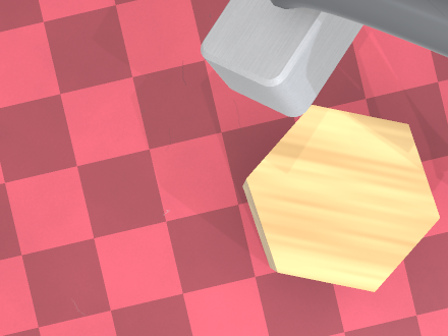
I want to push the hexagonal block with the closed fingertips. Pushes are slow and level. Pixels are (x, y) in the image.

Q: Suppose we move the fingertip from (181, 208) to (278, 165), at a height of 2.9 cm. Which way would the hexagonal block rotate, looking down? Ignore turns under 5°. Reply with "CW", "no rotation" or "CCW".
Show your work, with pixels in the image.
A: In the image, it goes mostly right.
The center of mass is at (334, 201).
The push's line passes above the center of mass.
Pushing right, above the center of mass, turns it clockwise.
Answer: CW
